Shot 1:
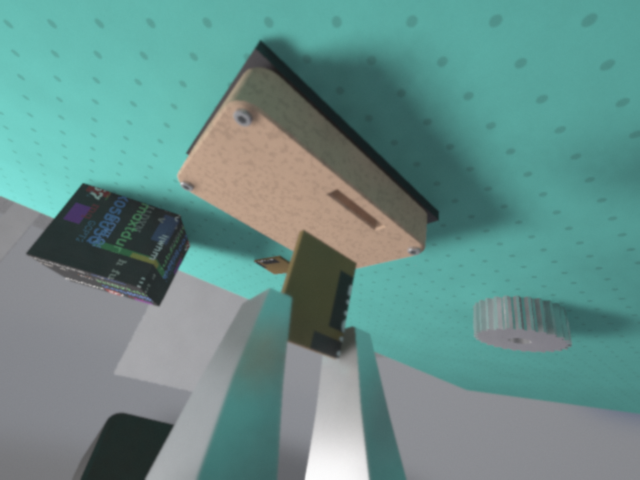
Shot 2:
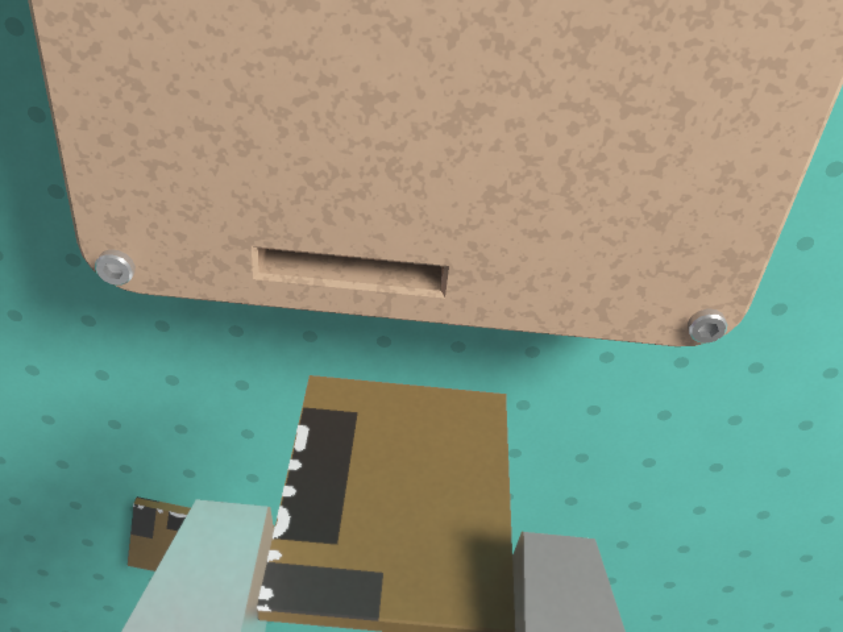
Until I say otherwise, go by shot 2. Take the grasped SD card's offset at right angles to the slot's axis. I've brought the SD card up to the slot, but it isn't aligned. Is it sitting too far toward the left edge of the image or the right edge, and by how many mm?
The right edge, 10 mm

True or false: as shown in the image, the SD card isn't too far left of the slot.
True

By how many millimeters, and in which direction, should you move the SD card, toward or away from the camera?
1 mm toward the camera

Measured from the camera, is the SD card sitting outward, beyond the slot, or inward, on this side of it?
Outward
